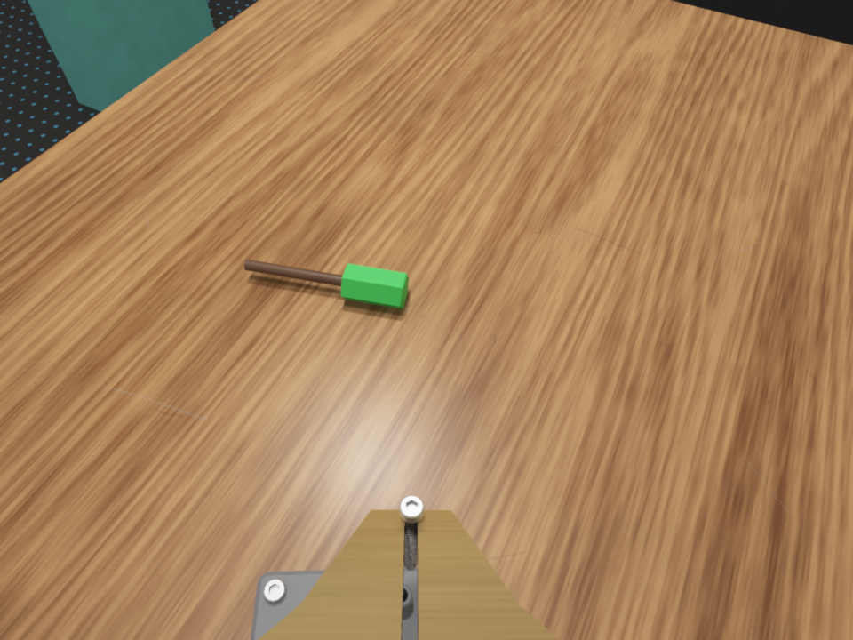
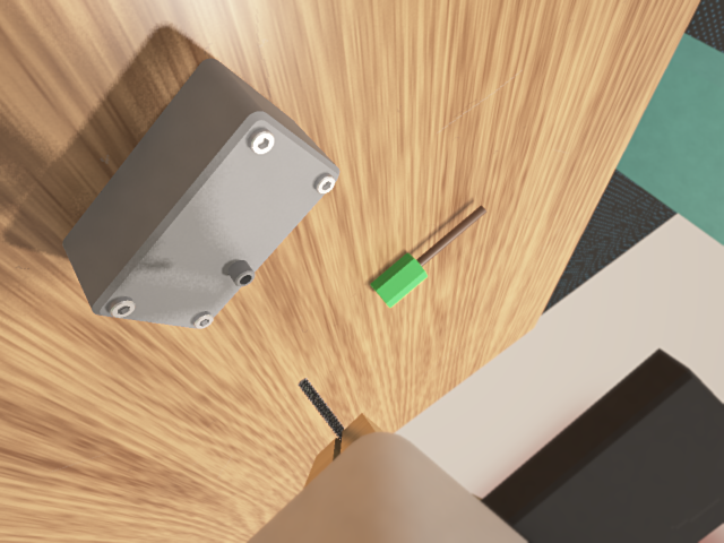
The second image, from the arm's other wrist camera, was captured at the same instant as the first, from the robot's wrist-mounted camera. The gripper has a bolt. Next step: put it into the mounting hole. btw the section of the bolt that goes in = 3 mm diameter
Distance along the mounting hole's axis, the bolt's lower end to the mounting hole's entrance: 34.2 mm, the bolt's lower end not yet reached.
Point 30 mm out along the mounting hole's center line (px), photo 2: (301,361)
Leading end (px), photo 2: (302,381)
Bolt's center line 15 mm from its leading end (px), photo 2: (339,430)
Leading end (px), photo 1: (410,564)
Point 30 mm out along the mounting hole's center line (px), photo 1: (399,565)
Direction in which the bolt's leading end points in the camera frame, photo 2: [-0.63, -0.71, 0.32]
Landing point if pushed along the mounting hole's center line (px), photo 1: (409,597)
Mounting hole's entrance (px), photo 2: (245,279)
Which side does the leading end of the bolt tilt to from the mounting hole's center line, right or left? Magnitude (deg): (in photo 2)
Left, 3°
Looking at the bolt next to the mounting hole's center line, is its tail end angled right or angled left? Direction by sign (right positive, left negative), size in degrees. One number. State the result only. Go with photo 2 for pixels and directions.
3
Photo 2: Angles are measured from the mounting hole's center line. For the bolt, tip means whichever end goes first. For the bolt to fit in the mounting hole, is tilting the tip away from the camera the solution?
Yes
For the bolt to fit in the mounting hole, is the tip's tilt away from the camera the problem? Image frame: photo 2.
No
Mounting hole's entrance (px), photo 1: (400,595)
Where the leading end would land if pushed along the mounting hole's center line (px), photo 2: (238,285)
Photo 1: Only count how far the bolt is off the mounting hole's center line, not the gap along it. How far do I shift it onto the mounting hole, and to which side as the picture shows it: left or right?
2.4 mm to the left
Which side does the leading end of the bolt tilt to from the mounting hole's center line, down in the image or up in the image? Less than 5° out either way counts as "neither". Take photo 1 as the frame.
Down
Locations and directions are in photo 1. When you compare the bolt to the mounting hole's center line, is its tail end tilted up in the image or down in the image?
Up
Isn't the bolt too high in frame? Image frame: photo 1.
No
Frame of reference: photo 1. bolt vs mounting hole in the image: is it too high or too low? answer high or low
low
